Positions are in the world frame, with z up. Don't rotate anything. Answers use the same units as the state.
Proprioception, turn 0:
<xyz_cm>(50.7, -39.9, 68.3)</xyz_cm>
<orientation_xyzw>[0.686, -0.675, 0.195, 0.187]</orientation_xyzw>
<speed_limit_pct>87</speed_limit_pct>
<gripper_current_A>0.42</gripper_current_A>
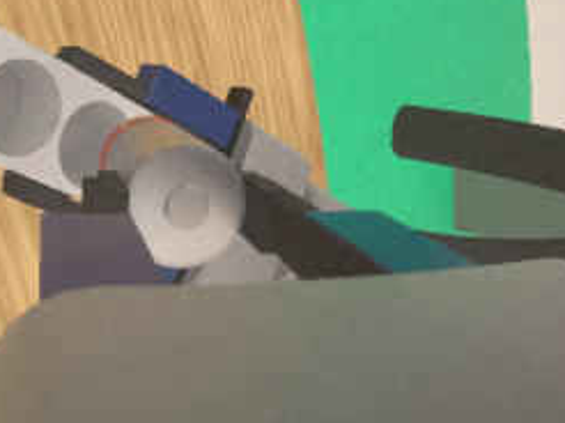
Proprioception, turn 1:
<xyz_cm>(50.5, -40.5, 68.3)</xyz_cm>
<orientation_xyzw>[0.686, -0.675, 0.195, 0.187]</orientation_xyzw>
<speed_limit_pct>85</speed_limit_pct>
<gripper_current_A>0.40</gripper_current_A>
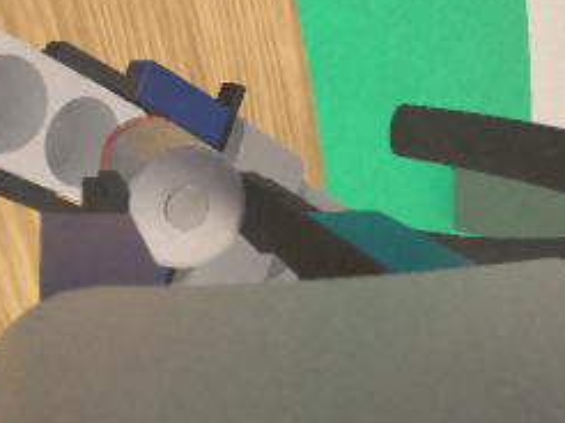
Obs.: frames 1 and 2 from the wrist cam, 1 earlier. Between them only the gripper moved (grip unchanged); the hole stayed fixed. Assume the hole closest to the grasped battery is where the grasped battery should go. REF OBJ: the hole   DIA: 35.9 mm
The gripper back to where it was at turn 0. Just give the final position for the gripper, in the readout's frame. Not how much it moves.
(50.7, -39.9, 68.3)
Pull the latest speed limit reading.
85%
